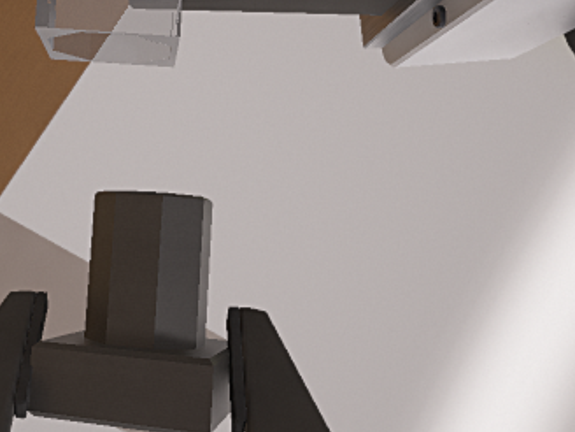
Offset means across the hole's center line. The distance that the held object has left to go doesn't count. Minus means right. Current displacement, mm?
-11 mm
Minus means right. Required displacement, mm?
11 mm
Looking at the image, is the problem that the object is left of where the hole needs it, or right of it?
It's right of it.
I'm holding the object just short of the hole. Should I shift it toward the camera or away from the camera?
I should shift it away from the camera.
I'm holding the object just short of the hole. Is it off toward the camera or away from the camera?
It's off toward the camera.
